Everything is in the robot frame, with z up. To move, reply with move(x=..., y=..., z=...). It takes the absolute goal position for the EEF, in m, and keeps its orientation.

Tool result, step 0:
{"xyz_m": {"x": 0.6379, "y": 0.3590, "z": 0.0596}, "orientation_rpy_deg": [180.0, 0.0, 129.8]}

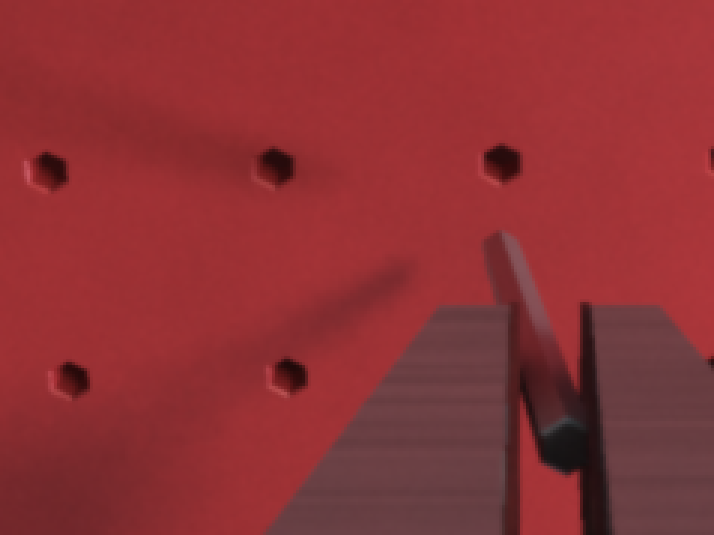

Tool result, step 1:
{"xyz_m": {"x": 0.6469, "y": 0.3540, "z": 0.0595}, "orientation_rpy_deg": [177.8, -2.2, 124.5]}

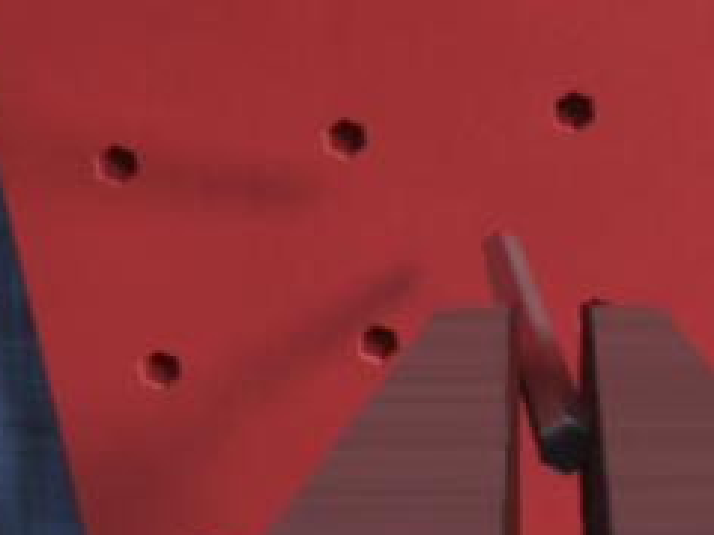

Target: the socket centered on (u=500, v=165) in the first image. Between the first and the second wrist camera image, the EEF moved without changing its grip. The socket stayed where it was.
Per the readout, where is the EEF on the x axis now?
0.6469
